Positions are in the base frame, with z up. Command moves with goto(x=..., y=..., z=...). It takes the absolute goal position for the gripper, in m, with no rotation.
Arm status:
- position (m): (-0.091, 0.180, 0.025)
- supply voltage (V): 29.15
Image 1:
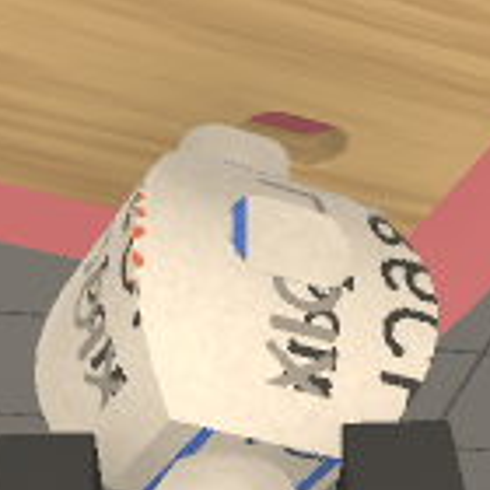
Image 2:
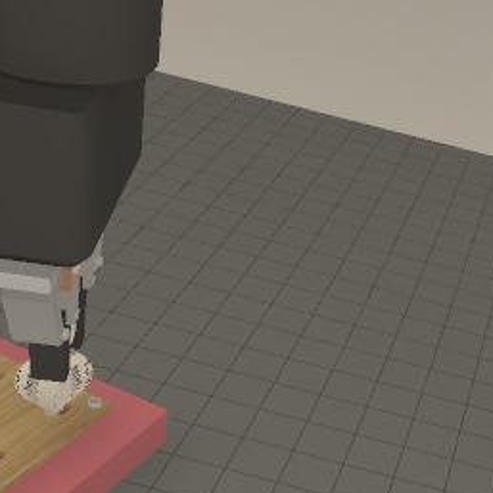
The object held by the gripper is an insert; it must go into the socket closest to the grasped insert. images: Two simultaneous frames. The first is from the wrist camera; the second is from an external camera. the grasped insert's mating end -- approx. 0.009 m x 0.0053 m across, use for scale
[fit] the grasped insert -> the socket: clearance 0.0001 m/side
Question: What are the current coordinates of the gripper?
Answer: (-0.091, 0.180, 0.025)
